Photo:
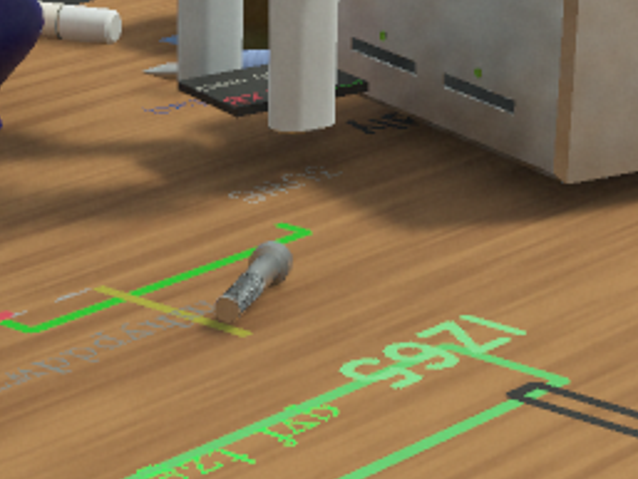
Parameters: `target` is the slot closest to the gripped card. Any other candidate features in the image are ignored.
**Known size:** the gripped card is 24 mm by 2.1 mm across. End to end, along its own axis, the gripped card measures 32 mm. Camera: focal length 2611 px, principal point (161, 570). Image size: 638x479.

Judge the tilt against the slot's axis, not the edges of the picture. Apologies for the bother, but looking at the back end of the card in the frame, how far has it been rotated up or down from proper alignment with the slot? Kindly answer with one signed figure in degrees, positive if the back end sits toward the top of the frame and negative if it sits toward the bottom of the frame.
-2°

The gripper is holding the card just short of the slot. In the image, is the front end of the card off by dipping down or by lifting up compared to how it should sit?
up

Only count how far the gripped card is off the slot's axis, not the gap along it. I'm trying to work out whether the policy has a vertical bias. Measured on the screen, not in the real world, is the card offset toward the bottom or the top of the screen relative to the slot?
Bottom
